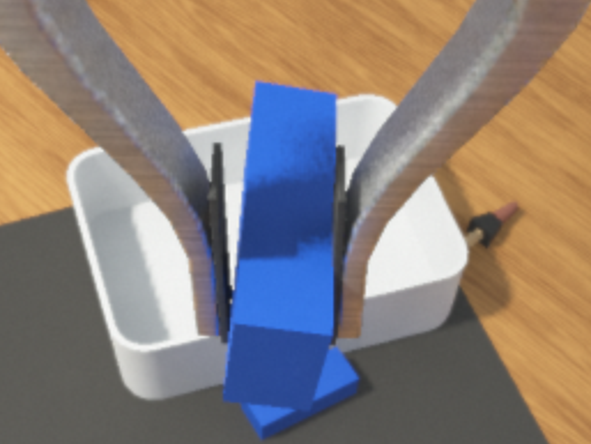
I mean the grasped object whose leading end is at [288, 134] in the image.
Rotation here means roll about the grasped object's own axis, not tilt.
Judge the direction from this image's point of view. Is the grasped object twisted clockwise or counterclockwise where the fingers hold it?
Clockwise
